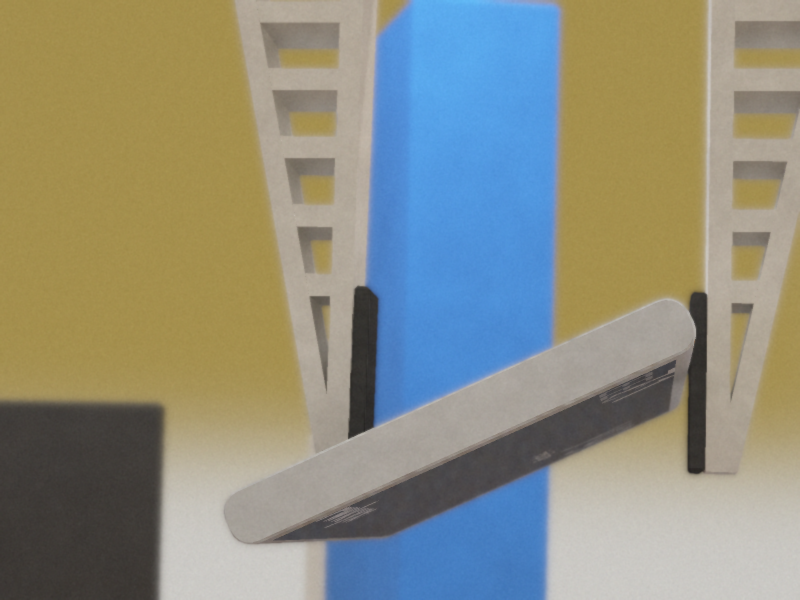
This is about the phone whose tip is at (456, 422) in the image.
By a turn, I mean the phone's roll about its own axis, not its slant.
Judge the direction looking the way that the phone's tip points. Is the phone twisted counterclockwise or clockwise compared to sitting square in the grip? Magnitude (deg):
clockwise, 26°
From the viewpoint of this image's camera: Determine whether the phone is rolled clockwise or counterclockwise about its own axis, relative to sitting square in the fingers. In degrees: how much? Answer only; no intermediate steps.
counterclockwise, 26°
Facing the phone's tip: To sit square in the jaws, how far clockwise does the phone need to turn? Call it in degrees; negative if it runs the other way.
26
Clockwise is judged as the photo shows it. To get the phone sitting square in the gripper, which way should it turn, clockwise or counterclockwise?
clockwise
